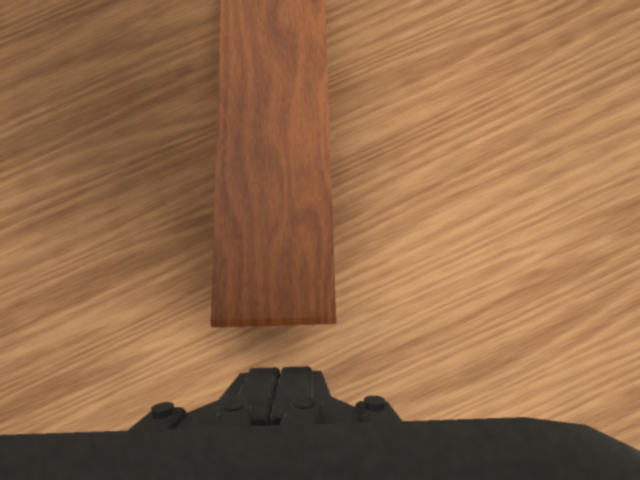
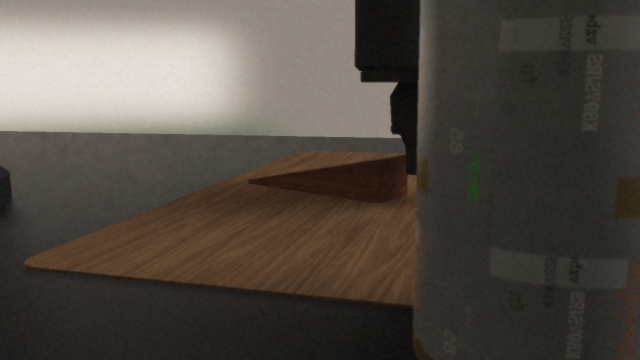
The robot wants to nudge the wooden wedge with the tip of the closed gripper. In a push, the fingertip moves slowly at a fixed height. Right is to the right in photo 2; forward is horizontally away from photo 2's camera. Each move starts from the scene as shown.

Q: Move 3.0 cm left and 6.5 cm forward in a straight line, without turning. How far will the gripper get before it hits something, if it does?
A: About 1.5 cm

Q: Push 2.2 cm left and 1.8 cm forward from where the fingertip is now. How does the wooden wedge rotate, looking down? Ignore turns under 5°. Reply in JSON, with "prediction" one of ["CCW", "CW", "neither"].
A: {"prediction": "neither"}

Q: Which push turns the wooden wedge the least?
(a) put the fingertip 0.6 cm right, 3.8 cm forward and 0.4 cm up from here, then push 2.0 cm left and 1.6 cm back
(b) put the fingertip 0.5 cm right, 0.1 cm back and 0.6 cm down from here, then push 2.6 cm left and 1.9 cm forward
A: (b)
